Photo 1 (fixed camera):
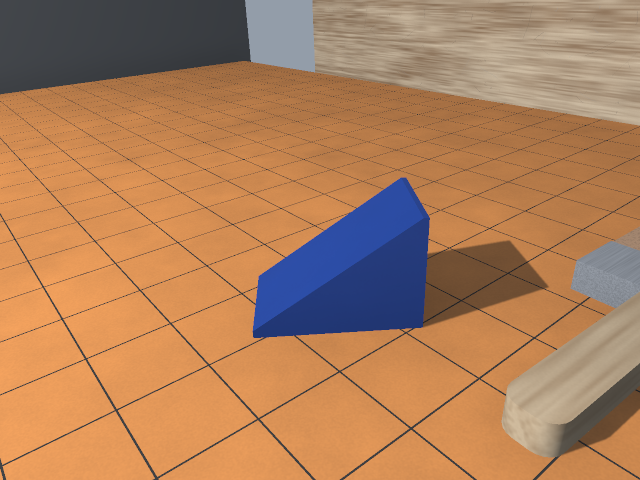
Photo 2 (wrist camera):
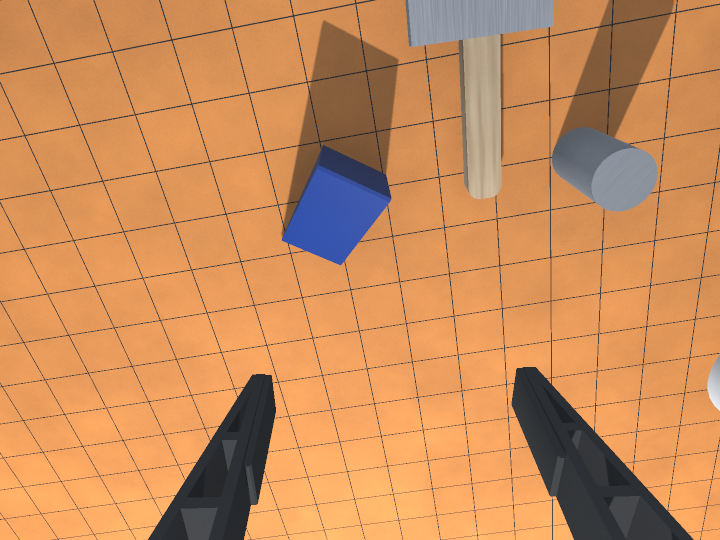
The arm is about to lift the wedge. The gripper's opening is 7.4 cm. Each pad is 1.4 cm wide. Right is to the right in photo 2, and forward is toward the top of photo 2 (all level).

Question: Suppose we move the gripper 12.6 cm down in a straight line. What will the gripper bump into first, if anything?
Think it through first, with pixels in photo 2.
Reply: Path of the gripper's tip: [393, 389] to [376, 235]
Height above the table: 15.6 cm to 3.0 cm
Nothing is in the way.
Answer: Nothing
